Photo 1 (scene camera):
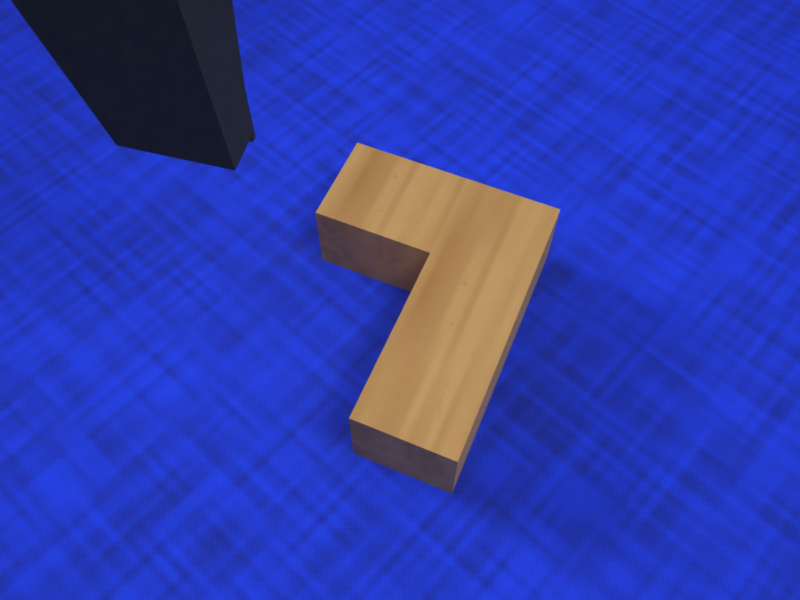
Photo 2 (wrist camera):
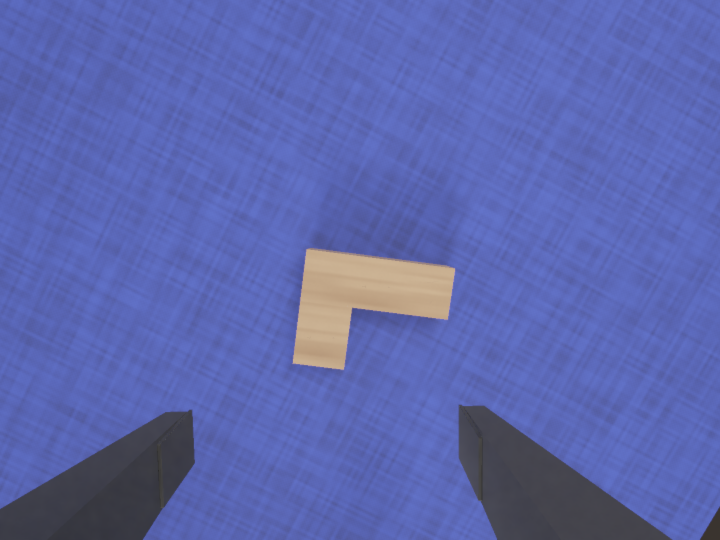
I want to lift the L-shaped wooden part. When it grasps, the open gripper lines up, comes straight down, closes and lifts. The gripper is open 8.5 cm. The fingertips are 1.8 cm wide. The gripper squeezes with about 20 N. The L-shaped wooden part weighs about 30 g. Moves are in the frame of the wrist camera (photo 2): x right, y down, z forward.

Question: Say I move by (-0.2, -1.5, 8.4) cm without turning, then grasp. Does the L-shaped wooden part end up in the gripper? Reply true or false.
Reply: true

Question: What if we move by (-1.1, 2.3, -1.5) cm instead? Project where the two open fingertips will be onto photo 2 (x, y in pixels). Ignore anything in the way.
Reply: (136, 535) and (432, 528)

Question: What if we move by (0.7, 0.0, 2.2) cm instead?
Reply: (234, 414) and (464, 410)
